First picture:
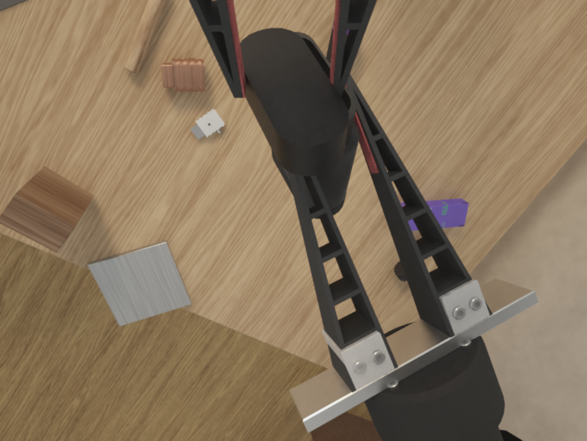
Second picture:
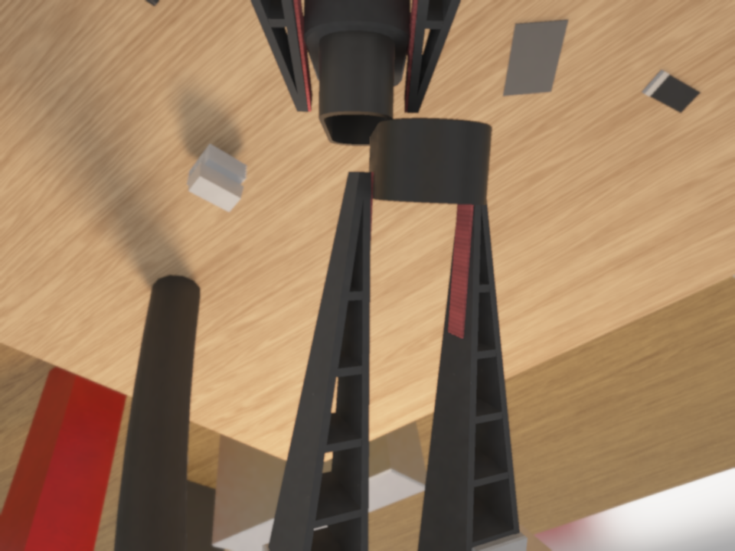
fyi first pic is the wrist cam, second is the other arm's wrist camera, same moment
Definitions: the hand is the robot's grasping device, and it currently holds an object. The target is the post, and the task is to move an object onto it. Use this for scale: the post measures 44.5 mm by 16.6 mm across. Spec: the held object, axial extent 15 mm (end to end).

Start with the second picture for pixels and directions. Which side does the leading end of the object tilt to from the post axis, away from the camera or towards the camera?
towards
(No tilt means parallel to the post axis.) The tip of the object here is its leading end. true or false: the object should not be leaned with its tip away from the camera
false
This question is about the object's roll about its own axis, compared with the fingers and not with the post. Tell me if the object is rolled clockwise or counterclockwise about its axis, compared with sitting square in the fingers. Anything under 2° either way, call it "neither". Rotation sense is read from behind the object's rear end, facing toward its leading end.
counterclockwise
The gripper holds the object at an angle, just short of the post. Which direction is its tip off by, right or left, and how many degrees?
Right, 2 degrees
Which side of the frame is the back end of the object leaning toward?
Left
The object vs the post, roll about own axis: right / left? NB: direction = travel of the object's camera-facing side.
right
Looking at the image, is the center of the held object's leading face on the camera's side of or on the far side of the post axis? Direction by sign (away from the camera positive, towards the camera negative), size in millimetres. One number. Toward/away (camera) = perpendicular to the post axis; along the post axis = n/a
-12.8
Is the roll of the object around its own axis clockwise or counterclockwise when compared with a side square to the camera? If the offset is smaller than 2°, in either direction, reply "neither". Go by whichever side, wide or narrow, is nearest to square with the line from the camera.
clockwise
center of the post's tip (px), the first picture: [312, 76]
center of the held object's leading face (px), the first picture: [291, 116]
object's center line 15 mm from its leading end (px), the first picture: [290, 82]
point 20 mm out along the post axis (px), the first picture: [314, 31]
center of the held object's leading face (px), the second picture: [423, 132]
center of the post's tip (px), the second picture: [357, 131]
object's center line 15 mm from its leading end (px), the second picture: [419, 199]
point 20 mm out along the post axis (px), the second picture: [356, 212]
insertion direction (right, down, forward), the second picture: [0.01, -1.00, -0.08]
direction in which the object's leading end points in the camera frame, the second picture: [0.04, -0.99, -0.16]
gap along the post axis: 2.4 mm
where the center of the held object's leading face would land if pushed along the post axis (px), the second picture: [423, 121]
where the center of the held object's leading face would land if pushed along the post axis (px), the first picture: [291, 120]
